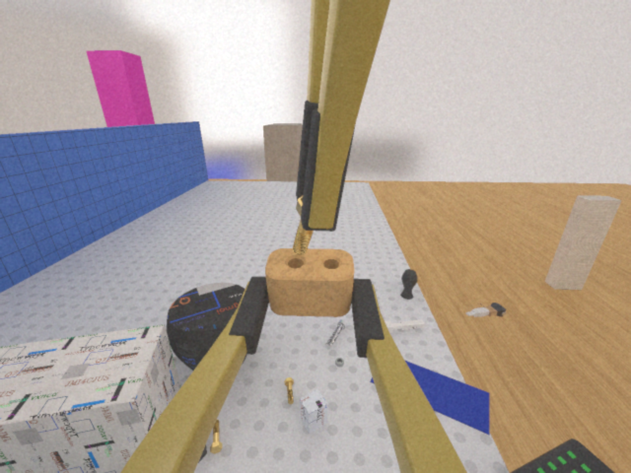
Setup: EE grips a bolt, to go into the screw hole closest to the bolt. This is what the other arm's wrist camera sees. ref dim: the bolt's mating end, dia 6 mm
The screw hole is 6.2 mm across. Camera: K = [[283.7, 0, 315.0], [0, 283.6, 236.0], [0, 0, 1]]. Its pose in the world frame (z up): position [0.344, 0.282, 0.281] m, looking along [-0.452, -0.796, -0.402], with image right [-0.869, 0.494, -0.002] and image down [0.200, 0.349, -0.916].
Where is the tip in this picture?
(299, 249)
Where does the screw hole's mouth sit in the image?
(295, 261)
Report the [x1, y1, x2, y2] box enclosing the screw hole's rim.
[287, 256, 303, 266]
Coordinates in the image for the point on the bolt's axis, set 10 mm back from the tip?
(304, 234)
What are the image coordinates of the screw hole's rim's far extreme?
(295, 256)
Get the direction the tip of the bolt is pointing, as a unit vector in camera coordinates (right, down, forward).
[-0.22, 0.61, 0.77]
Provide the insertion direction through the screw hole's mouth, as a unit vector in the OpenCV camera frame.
[0.00, 0.81, 0.58]
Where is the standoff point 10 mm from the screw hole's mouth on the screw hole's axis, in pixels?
(294, 241)
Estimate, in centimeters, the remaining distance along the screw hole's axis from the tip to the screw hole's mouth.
0.27 cm
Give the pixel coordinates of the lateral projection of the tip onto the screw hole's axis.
(295, 256)
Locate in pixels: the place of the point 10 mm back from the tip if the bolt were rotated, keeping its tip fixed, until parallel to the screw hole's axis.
(298, 229)
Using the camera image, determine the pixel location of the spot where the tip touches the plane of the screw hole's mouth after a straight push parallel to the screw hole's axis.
(299, 254)
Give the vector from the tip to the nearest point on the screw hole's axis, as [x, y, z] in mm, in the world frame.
[3.2, 2.7, -0.8]
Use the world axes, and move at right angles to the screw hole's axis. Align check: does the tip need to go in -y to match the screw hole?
No
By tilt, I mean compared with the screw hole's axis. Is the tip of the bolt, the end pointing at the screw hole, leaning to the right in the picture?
No
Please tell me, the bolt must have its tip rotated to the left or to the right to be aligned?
To the right.
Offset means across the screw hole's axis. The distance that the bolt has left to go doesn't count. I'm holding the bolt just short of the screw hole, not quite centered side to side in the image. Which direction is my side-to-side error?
Rightward.
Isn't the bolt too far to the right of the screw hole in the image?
Yes
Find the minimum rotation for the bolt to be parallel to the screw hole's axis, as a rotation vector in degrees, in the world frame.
[20, 3, -3]
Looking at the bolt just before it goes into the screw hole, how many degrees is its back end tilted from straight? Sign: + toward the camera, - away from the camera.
+17.2°
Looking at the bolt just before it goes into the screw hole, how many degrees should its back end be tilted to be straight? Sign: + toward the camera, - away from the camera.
-17.2°
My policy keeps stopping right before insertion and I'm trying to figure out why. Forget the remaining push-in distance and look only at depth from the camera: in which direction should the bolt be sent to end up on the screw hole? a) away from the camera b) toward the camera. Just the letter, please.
b
